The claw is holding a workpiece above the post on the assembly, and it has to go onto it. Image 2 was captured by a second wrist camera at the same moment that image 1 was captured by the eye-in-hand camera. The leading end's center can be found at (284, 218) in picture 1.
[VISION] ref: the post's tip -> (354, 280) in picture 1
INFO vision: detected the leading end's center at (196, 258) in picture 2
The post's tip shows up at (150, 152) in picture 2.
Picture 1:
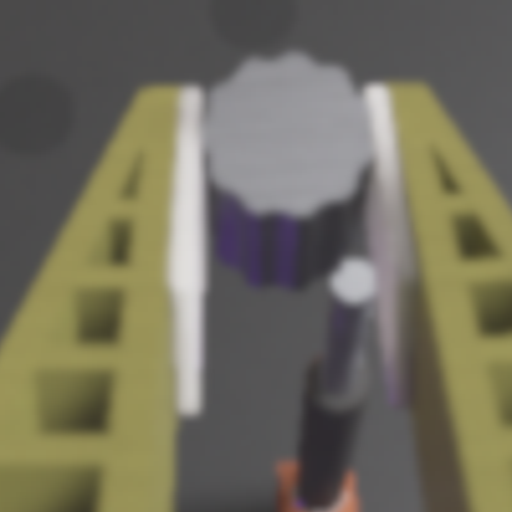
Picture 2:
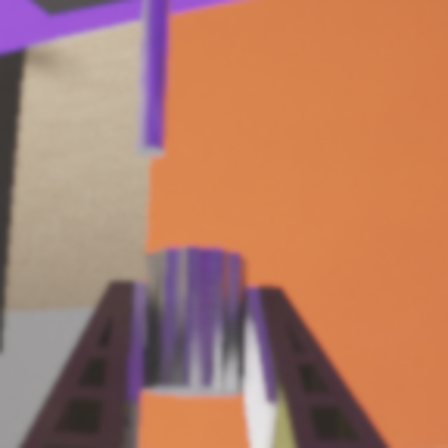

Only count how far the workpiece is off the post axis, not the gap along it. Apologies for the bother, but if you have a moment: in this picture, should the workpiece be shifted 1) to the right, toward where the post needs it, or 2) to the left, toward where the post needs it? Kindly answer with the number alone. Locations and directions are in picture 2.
2
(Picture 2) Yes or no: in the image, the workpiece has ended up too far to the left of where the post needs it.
No
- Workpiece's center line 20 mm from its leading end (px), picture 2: (192, 375)
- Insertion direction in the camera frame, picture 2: [0.04, -0.95, 0.31]
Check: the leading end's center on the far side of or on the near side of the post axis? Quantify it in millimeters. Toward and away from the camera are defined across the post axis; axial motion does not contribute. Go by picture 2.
Far side, 1 mm
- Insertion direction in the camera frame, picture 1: [0.02, 0.53, 0.85]
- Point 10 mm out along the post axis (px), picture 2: (147, 208)
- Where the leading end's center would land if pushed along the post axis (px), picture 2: (199, 156)
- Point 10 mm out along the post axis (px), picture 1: (359, 252)
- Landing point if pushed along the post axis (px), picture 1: (282, 272)
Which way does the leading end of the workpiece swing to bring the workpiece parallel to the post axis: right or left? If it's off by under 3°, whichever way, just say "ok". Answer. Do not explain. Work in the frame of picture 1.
ok
